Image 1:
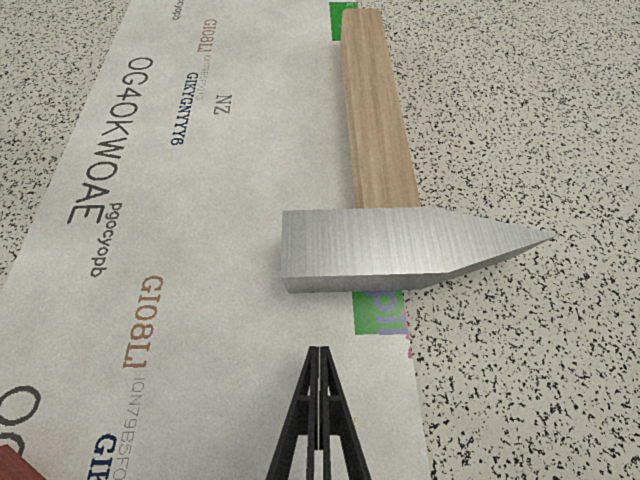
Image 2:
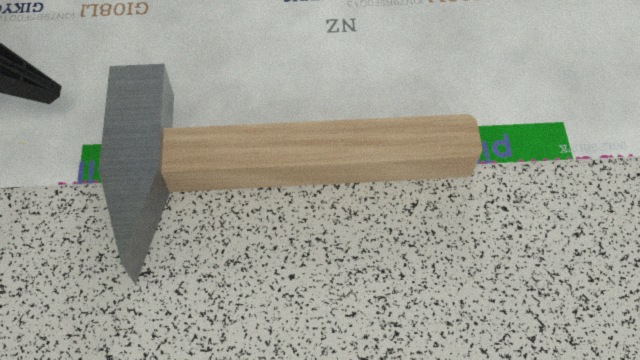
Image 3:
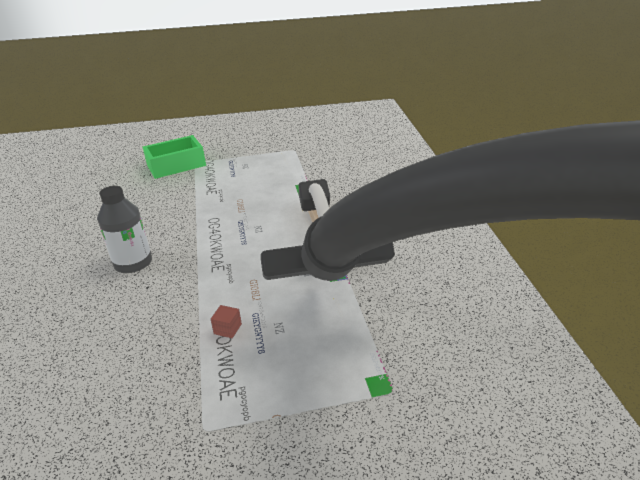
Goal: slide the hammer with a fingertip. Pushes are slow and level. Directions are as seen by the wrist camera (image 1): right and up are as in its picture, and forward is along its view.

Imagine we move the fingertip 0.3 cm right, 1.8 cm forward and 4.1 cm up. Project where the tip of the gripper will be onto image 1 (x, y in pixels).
[325, 248]

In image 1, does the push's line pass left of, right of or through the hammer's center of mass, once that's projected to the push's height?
Left of it

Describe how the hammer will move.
It slides, and turns clockwise by about 15° (seen from above).

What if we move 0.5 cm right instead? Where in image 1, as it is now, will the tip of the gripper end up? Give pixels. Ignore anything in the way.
[331, 357]
